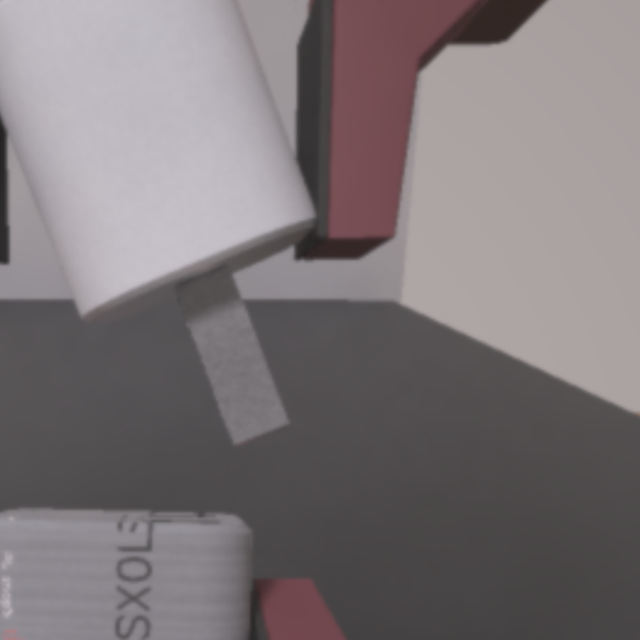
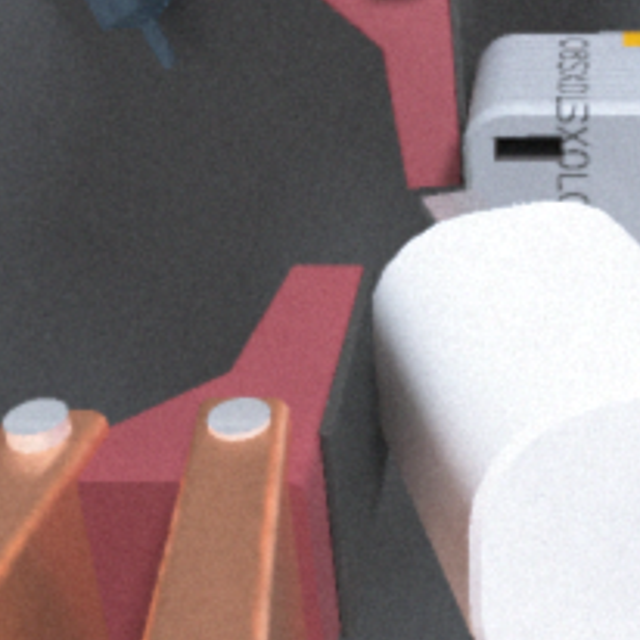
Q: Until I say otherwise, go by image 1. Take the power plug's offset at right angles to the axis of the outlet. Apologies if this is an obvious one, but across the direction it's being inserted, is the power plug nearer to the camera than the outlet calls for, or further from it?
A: further
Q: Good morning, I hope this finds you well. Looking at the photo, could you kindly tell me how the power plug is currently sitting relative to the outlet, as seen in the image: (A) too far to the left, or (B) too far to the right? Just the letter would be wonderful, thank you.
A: B
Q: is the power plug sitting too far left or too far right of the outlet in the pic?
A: too far right
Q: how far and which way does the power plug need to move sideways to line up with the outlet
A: 8.5 mm left
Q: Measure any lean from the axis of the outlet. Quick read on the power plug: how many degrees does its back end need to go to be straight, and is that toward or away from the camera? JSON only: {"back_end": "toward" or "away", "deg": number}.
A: {"back_end": "away", "deg": 6.4}
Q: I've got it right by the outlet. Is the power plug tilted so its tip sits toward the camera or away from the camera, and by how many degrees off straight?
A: Tip away from the camera, 6.4°
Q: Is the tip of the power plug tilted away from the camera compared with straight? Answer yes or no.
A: yes
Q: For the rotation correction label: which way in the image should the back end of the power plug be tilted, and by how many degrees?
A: Right, 22.6°
